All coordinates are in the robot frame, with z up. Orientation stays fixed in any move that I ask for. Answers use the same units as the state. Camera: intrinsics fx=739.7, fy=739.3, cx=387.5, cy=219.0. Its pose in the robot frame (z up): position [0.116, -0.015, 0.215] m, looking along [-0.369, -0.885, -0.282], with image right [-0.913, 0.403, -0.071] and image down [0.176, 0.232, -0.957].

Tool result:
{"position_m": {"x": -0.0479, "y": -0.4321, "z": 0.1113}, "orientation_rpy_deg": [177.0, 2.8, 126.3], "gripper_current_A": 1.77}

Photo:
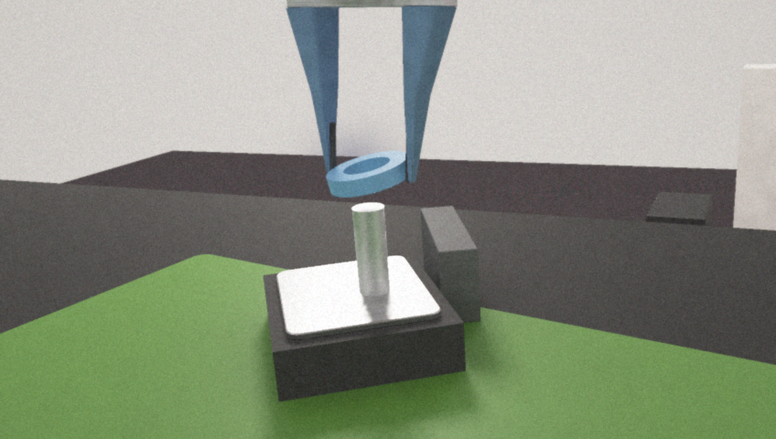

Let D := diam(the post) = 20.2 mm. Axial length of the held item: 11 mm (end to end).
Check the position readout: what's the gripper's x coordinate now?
-0.0479 m

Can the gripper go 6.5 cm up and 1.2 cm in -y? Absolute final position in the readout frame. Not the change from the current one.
{"x": -0.0479, "y": -0.4441, "z": 0.1763}
